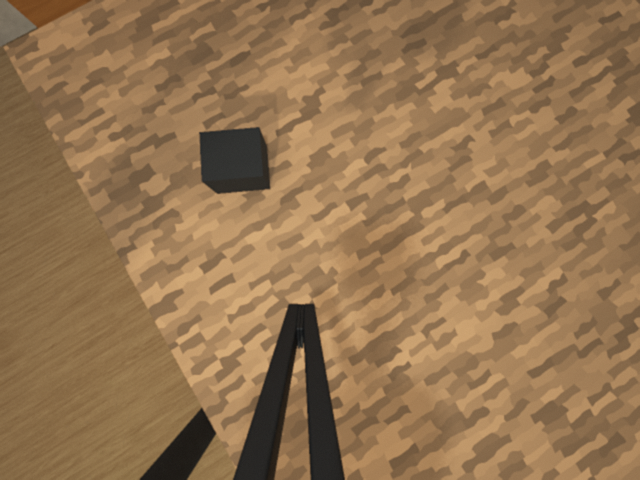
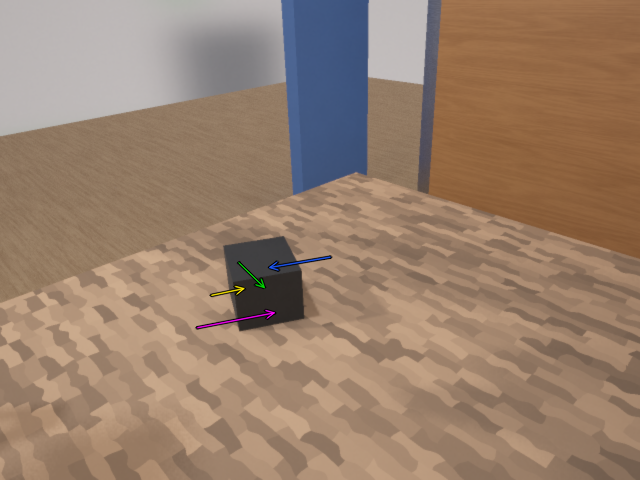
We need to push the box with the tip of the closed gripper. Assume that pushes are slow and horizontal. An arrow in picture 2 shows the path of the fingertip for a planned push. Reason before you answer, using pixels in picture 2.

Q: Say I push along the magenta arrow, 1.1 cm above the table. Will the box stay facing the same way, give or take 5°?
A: Center of mass: (262, 281)
Path: (197, 327) to (274, 312)
Looking along the push, its line passes 3.1 cm right of the center of mass.
Pushing on the right turns it counterclockwise.
Answer: No.
